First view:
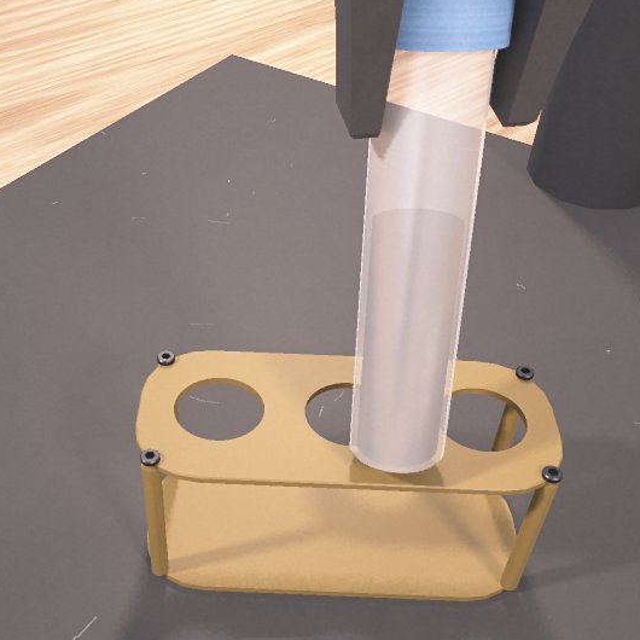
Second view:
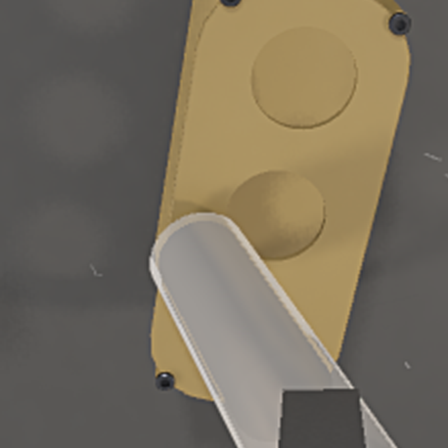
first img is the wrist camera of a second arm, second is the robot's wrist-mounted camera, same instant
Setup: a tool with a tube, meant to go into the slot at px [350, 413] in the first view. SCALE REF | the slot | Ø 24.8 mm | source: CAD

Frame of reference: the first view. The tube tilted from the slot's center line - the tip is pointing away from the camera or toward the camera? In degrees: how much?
14° toward

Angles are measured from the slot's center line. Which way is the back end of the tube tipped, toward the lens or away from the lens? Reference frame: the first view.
Away from the lens

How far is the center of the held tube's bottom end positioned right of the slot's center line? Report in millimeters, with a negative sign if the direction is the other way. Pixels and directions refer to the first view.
13.5

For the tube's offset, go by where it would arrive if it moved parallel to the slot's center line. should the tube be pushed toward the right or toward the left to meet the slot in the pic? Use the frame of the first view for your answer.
toward the left

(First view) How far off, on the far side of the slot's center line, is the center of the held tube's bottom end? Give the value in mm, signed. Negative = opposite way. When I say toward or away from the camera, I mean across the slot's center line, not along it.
-15.7

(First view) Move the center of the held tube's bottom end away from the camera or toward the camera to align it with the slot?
away

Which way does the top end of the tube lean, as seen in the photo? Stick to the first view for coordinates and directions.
Left

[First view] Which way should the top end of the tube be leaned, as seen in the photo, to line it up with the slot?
Right
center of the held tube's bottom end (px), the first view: (396, 450)
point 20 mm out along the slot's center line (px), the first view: (358, 357)
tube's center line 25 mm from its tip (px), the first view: (404, 361)
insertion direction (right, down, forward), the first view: [-0.02, 0.70, 0.72]
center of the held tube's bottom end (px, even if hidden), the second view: (197, 254)
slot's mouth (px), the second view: (275, 216)
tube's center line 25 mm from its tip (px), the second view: (228, 307)
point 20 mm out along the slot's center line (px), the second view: (283, 255)
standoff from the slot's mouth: 4.8 mm
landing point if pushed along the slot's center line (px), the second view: (197, 245)
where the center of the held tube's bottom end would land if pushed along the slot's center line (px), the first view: (393, 463)

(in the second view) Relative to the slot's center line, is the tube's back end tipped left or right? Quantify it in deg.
15° right

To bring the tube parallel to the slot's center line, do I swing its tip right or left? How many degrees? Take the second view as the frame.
15° right

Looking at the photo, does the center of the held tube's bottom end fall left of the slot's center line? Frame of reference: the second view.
yes

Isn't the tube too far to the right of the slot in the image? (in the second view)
No
